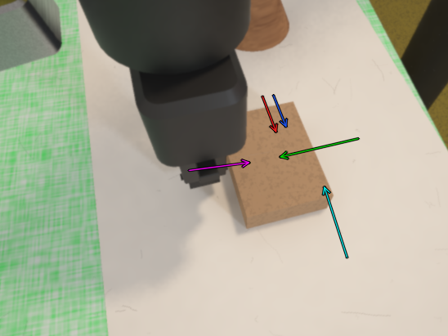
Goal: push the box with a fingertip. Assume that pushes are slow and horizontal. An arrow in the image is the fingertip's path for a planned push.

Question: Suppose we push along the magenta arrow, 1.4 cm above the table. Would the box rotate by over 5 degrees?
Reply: No

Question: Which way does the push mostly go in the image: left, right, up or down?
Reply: right

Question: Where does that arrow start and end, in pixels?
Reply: From [188, 170] to [248, 162]
